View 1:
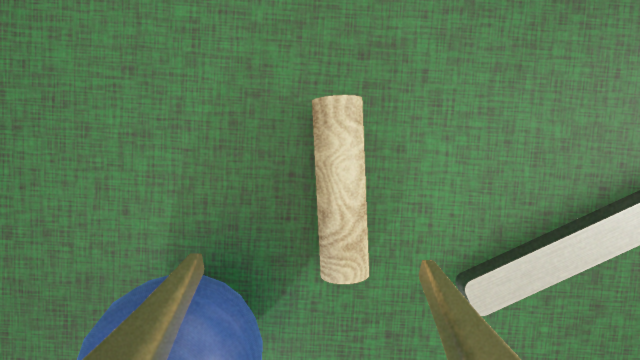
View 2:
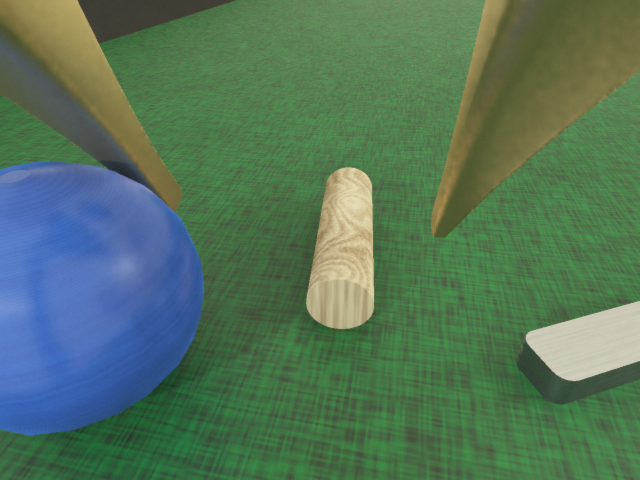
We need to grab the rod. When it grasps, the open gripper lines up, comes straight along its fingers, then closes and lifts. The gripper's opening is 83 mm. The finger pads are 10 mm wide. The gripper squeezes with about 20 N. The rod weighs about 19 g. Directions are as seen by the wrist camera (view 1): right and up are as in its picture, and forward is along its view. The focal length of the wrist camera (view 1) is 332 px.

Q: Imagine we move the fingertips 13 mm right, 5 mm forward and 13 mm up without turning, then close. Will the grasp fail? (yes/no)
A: yes

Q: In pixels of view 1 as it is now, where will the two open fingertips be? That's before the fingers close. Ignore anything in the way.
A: (241, 224) and (449, 231)

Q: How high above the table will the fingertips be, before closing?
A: 31 mm

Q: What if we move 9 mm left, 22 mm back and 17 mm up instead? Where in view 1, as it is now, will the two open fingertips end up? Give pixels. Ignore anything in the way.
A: (150, 226) and (414, 233)

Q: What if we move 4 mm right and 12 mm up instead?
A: (214, 229) and (431, 236)

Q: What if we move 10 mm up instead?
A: (203, 236) and (420, 243)

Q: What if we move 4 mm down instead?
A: (203, 272) and (420, 278)

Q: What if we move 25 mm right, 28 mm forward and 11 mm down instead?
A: (277, 270) and (454, 275)

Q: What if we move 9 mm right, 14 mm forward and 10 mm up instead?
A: (235, 229) and (430, 234)
